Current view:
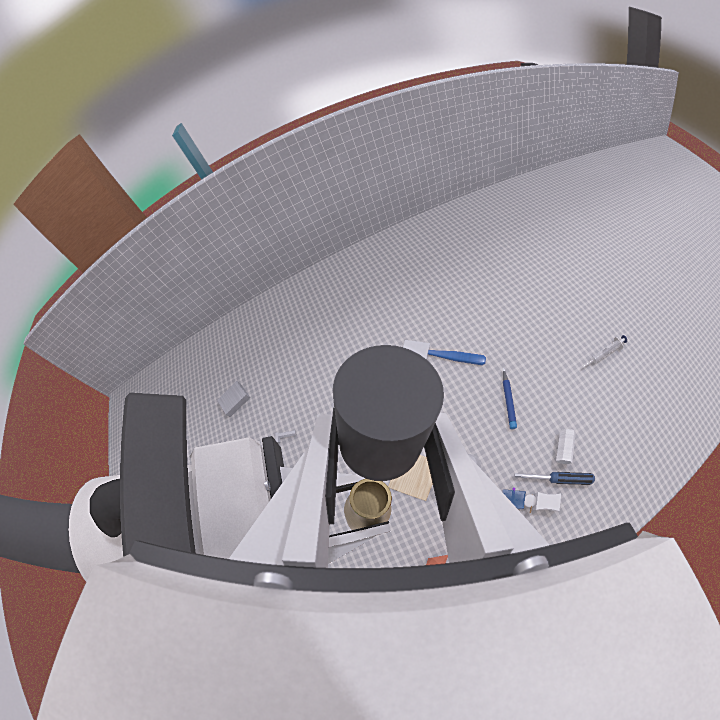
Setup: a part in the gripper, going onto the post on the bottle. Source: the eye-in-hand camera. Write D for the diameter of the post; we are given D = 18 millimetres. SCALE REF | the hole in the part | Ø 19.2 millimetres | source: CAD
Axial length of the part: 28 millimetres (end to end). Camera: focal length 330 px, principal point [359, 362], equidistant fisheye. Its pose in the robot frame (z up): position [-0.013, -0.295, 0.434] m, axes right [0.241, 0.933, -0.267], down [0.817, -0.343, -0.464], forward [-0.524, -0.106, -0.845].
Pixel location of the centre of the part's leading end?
[380, 442]

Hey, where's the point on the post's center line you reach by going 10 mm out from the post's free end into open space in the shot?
[371, 493]

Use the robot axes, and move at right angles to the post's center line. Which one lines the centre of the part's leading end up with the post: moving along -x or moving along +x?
+x

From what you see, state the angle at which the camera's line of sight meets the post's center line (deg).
9.5°

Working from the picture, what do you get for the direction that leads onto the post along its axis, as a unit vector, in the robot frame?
[0.00, -0.28, -0.96]

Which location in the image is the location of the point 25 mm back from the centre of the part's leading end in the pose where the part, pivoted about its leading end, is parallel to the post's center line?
[388, 402]

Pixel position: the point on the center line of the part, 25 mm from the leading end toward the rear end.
[387, 396]

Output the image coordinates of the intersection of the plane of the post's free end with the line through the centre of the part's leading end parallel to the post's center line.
[371, 483]

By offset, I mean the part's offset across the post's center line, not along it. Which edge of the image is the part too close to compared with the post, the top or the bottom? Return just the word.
top

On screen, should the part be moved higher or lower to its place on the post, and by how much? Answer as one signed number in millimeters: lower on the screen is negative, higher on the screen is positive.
-6.5 mm

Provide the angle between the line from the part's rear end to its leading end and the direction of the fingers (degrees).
64.5°

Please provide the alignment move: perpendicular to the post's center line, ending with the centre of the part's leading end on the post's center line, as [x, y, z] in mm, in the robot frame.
[6.1, -2.0, 0.6]

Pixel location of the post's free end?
[370, 497]

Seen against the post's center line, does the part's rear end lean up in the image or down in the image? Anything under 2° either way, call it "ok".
Up

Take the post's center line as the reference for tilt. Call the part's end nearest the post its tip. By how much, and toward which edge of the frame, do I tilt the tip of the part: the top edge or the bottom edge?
3.4° toward the top edge

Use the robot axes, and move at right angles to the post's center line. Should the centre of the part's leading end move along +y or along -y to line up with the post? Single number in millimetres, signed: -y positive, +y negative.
2.0
